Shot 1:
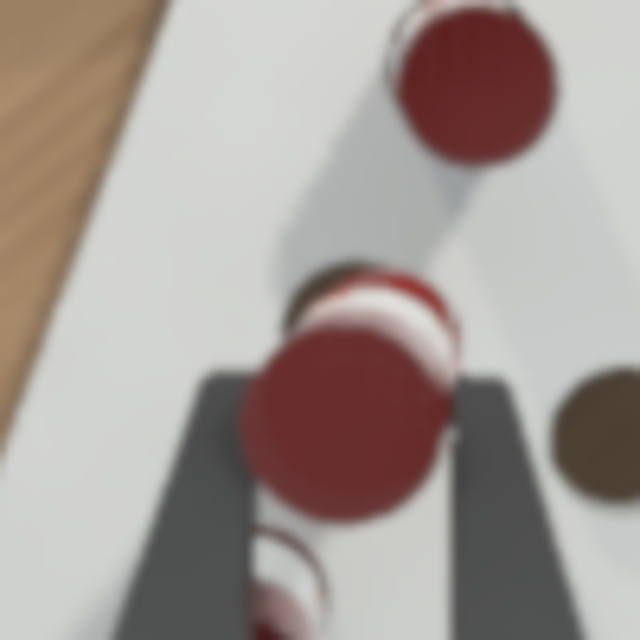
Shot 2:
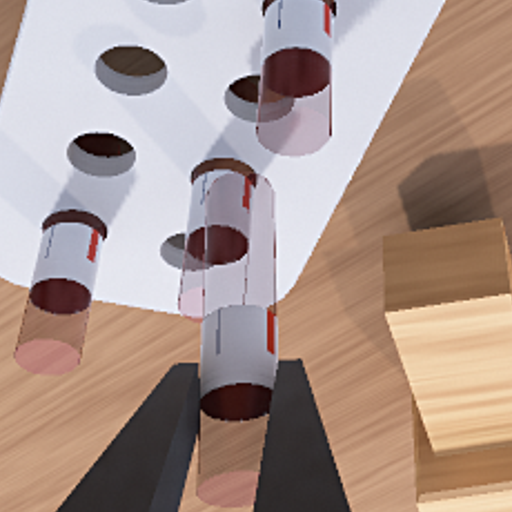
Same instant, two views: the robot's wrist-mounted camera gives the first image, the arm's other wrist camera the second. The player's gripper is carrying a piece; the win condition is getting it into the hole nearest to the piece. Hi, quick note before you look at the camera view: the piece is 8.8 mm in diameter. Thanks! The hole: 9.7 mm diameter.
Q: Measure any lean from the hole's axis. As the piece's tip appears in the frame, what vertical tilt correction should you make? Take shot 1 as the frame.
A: Tip tilted up
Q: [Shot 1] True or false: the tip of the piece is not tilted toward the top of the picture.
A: True
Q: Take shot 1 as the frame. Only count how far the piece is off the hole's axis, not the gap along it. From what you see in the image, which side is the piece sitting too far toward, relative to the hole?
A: The right
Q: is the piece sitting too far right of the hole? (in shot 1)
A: yes
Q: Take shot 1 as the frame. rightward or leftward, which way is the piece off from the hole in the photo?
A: rightward
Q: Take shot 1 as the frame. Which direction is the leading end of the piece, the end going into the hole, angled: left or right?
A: right
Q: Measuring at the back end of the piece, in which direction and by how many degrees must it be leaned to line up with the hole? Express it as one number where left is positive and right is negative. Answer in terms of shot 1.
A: -3°
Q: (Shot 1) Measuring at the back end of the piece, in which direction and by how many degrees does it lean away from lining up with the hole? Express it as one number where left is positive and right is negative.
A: +3°
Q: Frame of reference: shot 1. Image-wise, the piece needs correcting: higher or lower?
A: Lower
